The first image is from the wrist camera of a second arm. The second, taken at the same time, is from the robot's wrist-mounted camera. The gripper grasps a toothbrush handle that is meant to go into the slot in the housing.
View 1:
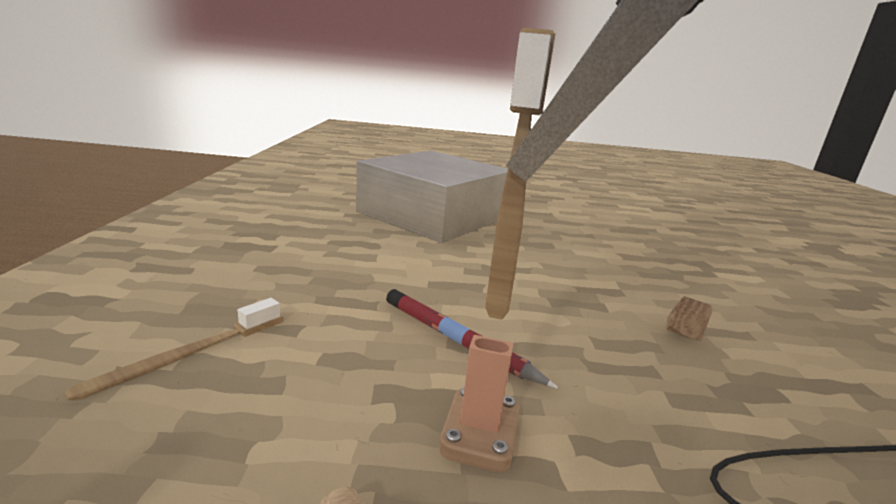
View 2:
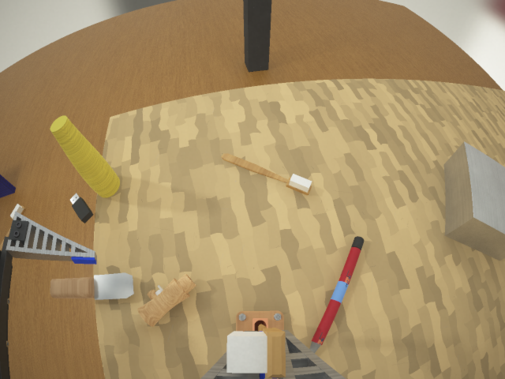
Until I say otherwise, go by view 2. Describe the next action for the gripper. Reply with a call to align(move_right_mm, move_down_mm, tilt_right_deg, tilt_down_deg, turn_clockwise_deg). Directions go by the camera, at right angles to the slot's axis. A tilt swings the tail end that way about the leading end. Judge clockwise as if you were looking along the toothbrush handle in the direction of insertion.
align(0.0, 0.0, 0, 0, 0)
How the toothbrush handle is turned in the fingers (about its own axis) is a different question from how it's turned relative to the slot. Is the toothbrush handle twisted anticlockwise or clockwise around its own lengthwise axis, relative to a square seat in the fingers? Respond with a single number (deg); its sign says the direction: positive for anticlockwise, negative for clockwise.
0
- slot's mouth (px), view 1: (491, 345)
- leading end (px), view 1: (495, 317)
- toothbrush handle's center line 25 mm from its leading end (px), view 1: (504, 260)
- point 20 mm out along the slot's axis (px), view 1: (498, 302)
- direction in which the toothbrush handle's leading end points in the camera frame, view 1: [-0.09, 0.92, 0.38]
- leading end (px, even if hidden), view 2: (260, 331)
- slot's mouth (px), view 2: (260, 330)
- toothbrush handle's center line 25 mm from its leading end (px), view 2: (262, 333)
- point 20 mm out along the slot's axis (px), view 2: (261, 331)
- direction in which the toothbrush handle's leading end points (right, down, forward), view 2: [0.00, 0.50, 0.87]
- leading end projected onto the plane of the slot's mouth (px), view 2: (260, 330)
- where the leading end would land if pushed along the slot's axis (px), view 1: (491, 345)
